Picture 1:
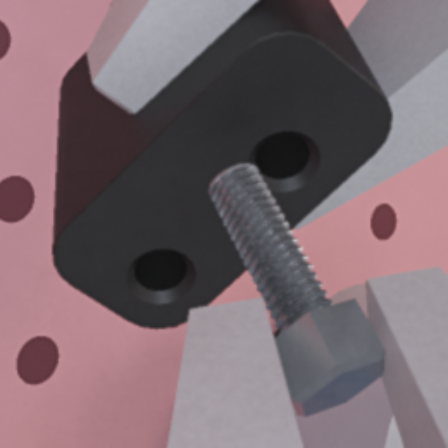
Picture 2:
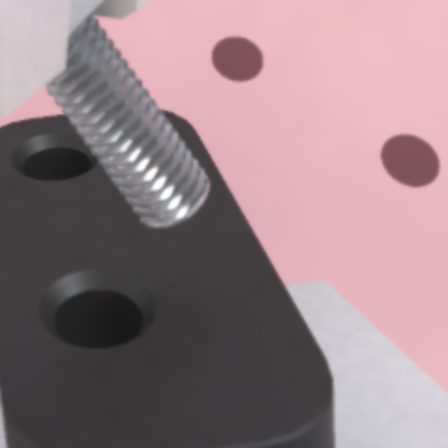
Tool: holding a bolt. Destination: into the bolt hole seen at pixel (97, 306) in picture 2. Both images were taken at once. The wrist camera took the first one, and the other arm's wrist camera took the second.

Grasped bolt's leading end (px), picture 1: [232, 179]
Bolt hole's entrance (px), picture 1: [284, 162]
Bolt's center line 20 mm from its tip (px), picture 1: [327, 358]
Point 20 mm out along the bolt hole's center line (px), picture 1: [328, 291]
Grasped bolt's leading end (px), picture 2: [175, 200]
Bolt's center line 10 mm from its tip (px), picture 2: [102, 97]
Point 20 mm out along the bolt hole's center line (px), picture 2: [72, 55]
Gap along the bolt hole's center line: 6.0 mm
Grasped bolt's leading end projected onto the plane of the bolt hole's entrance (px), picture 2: [180, 269]
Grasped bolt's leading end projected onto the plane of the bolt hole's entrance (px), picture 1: [224, 146]
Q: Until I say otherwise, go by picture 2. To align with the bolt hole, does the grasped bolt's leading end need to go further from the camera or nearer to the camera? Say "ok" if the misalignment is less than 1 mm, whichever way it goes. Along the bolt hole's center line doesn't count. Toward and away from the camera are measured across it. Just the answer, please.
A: Nearer
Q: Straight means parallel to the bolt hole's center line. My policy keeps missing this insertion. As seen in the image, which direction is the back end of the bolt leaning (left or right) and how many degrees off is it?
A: Left, 28 degrees
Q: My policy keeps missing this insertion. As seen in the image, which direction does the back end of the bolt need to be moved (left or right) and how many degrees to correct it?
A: Right, 28 degrees
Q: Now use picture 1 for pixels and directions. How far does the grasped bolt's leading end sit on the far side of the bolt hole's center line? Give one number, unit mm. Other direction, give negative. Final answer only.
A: -4.3
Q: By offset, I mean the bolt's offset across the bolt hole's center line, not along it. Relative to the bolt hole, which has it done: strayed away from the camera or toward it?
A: toward
